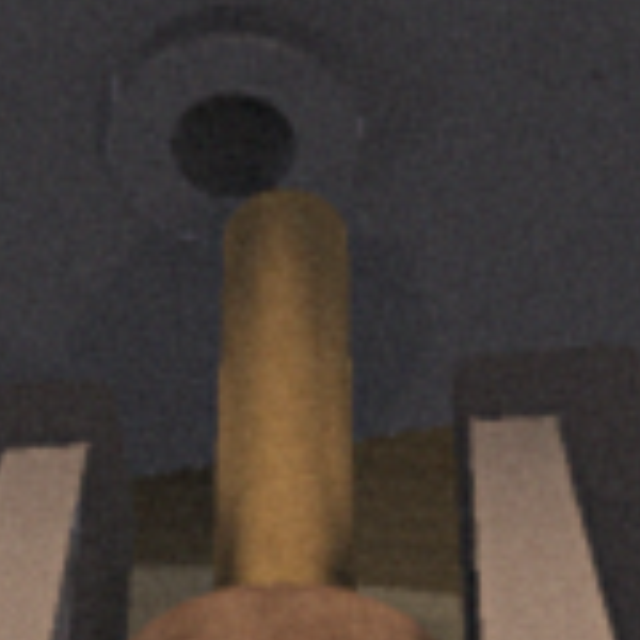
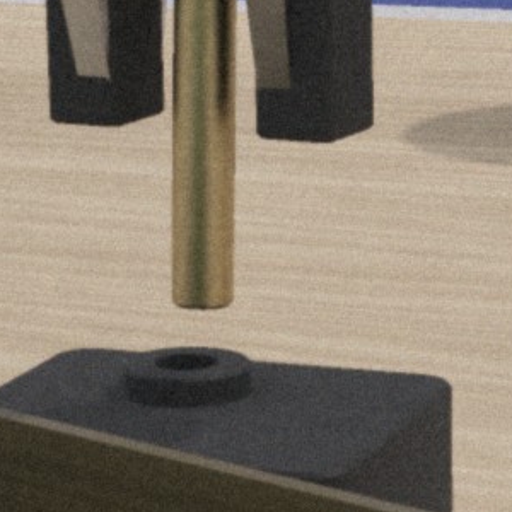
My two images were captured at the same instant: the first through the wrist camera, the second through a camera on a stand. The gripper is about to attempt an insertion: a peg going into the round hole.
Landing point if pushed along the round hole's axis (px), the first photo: (287, 161)

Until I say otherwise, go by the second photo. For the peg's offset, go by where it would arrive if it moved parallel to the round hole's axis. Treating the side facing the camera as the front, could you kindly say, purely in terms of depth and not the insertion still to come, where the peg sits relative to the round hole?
In front of it

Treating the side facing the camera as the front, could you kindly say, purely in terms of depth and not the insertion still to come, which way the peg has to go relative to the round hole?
Toward the back

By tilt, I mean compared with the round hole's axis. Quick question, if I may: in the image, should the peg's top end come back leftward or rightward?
It should come back 2° leftward.
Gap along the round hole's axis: 7.4 mm
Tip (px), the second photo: (202, 304)
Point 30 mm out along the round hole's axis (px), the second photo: (179, 106)
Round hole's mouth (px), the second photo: (186, 361)
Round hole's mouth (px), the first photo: (233, 146)
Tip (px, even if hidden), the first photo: (285, 235)
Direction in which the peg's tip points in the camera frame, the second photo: [0.00, 0.98, 0.21]
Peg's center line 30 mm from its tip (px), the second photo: (204, 43)
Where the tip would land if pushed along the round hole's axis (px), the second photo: (203, 367)

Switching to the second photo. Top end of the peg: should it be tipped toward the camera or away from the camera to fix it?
toward

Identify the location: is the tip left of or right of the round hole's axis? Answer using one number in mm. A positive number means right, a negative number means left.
2.0

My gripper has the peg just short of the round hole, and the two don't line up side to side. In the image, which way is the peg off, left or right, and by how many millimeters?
Right, 2.0 mm
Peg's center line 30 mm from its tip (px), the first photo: (284, 571)
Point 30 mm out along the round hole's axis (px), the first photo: (218, 477)

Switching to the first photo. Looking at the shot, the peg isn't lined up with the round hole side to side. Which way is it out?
Right
